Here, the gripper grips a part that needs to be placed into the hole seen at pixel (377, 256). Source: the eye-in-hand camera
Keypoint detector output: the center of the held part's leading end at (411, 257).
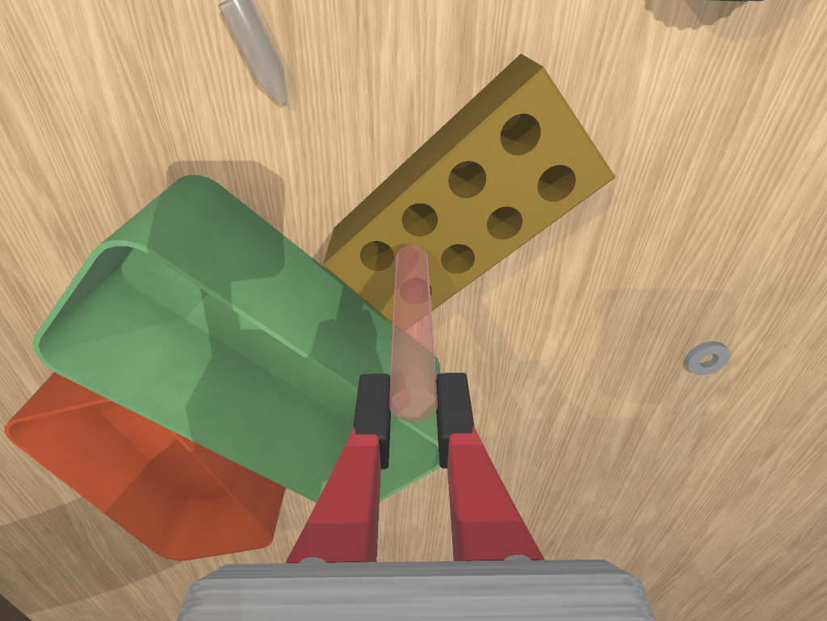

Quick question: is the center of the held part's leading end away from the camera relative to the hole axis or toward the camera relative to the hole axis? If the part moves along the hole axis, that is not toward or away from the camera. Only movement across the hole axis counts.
toward

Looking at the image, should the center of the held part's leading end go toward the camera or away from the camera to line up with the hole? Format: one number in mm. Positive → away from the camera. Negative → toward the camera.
6.4

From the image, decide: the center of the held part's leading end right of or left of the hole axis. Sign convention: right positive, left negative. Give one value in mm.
15.9

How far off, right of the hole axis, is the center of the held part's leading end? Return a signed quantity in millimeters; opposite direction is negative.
15.9

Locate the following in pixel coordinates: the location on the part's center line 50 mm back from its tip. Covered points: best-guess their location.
(412, 327)

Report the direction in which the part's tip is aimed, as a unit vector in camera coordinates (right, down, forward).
[-0.01, -0.59, 0.81]

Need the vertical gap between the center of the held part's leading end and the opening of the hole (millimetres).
11.0 mm

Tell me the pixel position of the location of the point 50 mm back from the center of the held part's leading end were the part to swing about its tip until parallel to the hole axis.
(412, 327)

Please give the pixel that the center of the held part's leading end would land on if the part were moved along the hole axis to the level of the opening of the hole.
(411, 246)

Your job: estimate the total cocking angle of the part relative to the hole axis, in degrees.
0°
